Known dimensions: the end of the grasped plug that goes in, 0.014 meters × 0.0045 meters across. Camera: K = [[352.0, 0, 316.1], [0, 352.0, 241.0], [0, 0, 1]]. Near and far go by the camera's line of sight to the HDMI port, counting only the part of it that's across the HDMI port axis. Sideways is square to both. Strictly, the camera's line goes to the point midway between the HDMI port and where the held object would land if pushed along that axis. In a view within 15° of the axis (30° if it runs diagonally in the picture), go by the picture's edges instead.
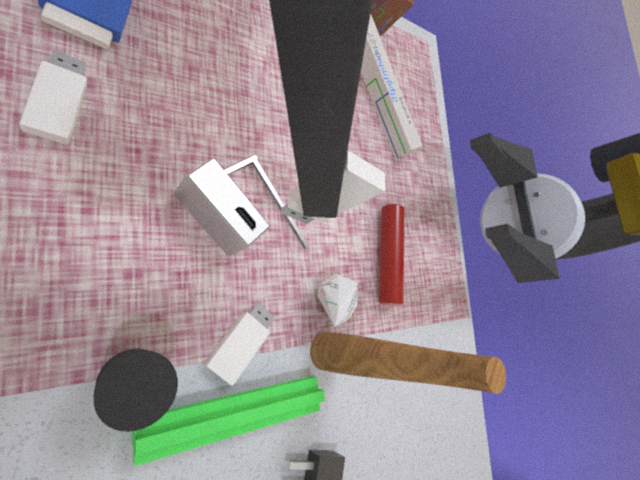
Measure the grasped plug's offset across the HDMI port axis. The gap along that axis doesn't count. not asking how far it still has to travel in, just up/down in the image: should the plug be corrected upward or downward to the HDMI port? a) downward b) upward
b
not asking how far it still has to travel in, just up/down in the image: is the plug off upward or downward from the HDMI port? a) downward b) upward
a
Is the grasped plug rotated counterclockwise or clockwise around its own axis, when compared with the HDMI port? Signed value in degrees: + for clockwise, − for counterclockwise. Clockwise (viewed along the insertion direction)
-34
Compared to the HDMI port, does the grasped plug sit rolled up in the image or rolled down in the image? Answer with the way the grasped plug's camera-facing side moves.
down
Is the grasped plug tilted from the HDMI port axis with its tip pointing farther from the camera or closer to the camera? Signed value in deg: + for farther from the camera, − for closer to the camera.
-10
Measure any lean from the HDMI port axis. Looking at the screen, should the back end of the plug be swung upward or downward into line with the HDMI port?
downward
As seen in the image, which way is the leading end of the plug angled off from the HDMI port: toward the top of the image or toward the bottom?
bottom
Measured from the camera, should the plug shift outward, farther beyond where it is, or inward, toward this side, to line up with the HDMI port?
Inward
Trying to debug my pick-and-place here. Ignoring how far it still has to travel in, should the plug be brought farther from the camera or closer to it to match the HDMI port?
Closer
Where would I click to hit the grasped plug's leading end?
[293, 214]
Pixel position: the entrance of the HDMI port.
[246, 217]
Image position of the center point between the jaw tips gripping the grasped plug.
[321, 203]
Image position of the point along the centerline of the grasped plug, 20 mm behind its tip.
[322, 197]
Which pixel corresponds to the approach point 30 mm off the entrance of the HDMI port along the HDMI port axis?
[270, 202]
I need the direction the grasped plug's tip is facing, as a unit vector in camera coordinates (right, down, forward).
[-0.63, 0.28, 0.73]
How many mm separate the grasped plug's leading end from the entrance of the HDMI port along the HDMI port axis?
40 mm
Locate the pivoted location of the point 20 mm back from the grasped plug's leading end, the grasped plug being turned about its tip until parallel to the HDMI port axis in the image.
[318, 202]
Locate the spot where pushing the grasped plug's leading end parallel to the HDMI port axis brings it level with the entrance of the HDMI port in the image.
[258, 232]
